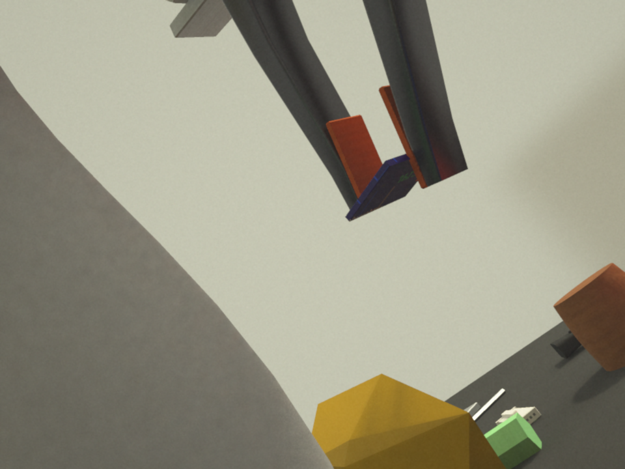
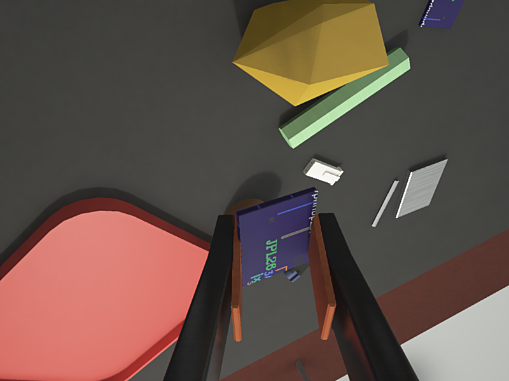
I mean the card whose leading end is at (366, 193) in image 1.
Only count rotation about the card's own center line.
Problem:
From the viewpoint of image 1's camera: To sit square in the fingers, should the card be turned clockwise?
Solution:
yes
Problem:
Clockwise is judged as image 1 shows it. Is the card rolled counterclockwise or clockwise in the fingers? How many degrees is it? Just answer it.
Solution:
24° counterclockwise
